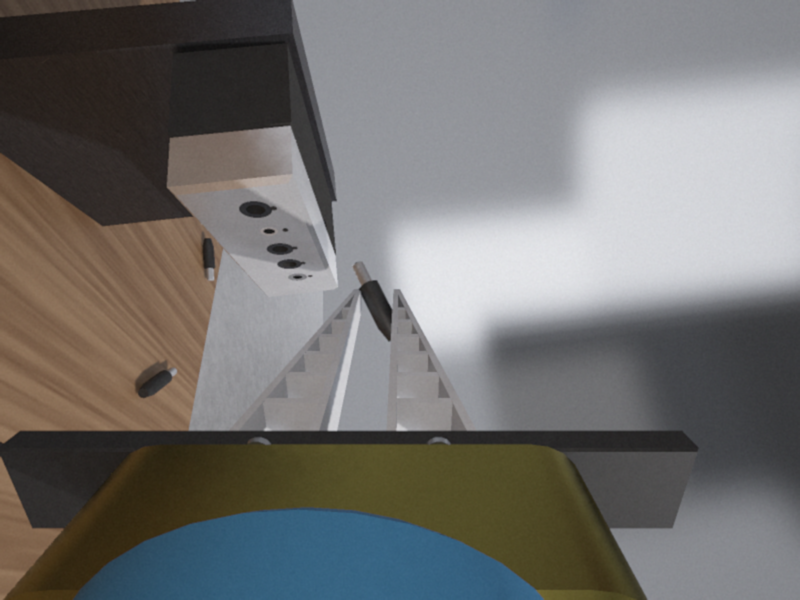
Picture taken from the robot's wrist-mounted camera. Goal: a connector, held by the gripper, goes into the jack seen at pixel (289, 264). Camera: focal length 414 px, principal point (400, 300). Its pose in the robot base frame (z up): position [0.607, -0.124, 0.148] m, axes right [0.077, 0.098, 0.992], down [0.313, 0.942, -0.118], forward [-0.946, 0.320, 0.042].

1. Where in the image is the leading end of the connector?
(356, 263)

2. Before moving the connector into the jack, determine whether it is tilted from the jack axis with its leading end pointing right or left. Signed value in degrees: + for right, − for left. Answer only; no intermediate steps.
-20

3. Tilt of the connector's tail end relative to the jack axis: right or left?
Right

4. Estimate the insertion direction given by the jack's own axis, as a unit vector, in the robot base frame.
[-0.61, -0.80, 0.00]

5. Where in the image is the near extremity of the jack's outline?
(288, 261)

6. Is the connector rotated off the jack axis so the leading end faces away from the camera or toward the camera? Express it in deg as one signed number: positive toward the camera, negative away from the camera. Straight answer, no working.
2

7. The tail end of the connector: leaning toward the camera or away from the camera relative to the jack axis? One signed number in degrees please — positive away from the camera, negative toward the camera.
2

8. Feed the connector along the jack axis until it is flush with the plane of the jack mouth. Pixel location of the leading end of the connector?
(356, 259)

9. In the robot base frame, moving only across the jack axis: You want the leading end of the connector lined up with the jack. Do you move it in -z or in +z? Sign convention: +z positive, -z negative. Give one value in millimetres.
-28.4

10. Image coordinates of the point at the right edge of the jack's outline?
(296, 263)

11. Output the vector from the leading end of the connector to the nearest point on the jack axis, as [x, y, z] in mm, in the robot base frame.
[2.0, -1.5, -28.4]

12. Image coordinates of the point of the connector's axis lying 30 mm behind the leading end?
(387, 324)

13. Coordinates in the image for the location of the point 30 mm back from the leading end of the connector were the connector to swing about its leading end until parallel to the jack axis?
(363, 330)

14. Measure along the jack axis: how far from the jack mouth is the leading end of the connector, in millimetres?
2.0 mm

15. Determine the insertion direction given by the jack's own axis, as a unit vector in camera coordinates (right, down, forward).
[-0.12, -0.94, 0.32]

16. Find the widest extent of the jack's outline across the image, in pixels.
14 px

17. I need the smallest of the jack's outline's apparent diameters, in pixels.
6 px

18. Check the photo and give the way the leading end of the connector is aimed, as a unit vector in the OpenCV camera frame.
[-0.45, -0.87, 0.21]
